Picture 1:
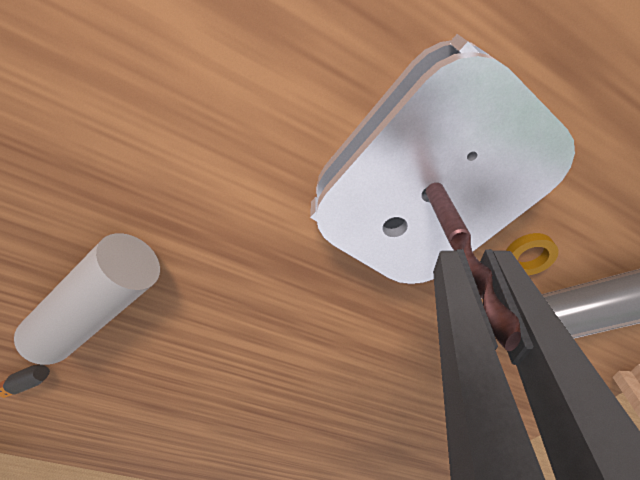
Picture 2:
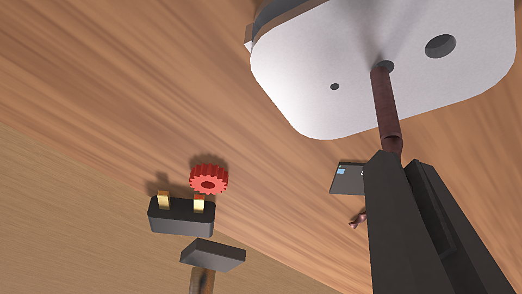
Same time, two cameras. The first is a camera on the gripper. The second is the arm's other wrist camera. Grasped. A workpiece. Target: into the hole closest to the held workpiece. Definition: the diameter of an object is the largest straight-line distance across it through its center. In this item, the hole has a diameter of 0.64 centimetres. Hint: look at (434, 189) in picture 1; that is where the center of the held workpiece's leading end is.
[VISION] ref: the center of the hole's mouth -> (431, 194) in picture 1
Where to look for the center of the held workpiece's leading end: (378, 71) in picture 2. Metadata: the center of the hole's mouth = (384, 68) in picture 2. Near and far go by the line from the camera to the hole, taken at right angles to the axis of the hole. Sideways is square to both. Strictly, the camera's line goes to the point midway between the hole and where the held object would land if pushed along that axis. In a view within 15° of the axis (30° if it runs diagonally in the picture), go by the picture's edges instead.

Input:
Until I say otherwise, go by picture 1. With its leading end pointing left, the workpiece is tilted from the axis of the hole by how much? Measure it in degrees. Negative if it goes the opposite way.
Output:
1

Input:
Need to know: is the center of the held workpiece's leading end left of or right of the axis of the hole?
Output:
Right

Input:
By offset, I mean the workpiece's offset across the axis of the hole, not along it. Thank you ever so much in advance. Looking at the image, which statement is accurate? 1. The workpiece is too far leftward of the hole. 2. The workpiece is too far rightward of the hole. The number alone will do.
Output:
2

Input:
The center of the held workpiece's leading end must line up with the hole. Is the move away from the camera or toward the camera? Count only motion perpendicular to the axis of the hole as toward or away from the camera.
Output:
Away

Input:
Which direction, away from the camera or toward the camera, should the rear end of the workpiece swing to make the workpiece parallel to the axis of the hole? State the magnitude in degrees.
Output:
Away, 2°

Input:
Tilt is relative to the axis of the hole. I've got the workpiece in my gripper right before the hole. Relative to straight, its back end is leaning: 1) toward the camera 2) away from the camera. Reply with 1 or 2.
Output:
1

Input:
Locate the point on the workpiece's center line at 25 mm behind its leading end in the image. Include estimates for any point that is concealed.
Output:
(456, 232)

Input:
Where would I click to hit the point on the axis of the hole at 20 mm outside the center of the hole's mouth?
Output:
(446, 230)

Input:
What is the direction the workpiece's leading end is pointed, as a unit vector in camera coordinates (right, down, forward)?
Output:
[0.00, -0.58, 0.81]

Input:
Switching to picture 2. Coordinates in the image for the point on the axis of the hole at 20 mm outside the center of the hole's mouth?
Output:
(395, 112)

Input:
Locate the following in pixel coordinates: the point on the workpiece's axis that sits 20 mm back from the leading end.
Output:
(387, 118)

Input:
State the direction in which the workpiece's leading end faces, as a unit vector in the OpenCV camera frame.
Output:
[0.07, -0.82, 0.57]

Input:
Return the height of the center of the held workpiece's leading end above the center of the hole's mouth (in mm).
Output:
0.3 mm

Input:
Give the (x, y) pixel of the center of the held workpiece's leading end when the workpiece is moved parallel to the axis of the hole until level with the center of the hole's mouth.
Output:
(378, 71)

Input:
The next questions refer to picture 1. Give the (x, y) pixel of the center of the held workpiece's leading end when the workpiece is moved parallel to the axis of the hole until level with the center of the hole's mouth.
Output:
(434, 189)
